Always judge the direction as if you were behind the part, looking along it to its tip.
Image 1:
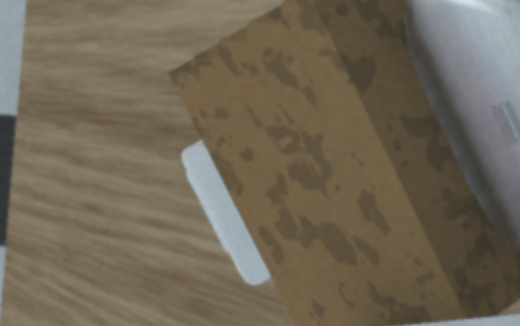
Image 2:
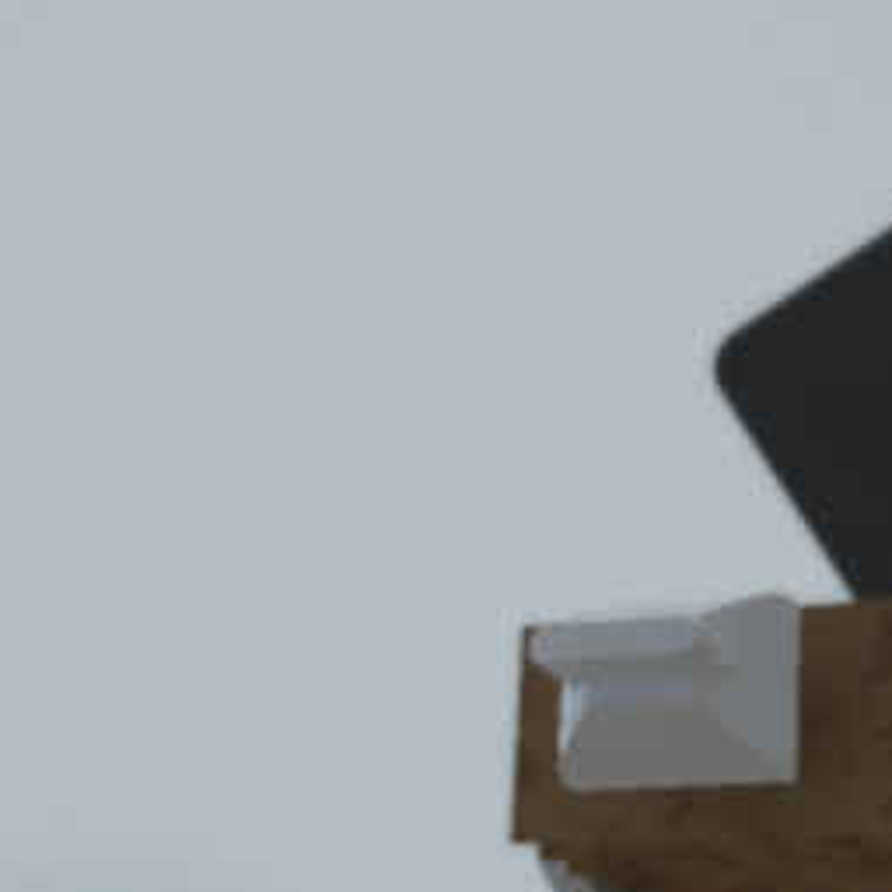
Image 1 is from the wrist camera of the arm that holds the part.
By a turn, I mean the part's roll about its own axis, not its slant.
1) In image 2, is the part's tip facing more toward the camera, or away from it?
Toward

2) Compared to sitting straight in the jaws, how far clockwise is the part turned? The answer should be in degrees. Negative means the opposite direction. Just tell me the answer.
-30
